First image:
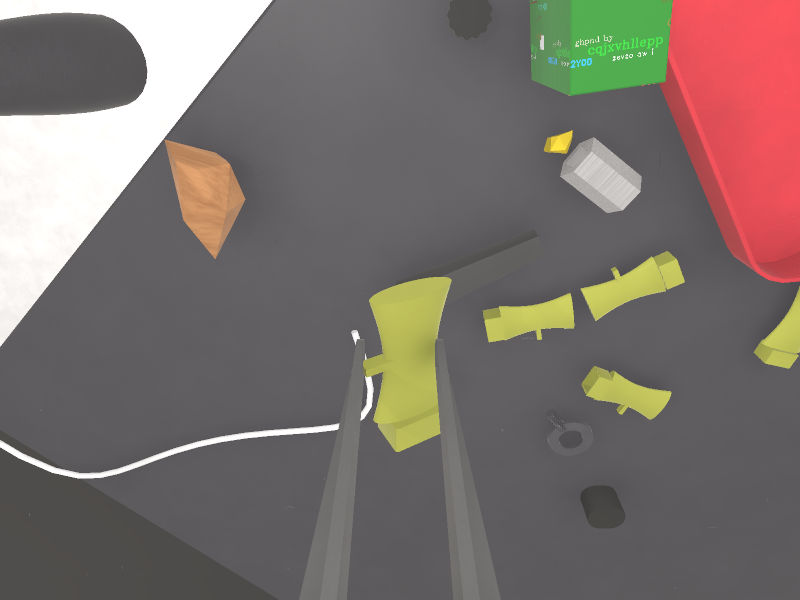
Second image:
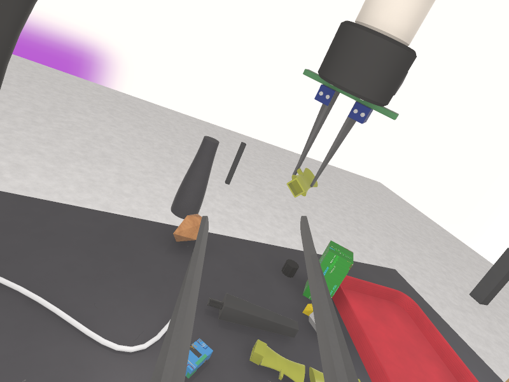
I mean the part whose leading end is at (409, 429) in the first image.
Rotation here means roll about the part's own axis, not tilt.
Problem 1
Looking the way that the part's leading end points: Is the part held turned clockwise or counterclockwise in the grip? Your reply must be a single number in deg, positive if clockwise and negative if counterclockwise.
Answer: -29
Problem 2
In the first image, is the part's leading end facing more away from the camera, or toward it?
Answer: away
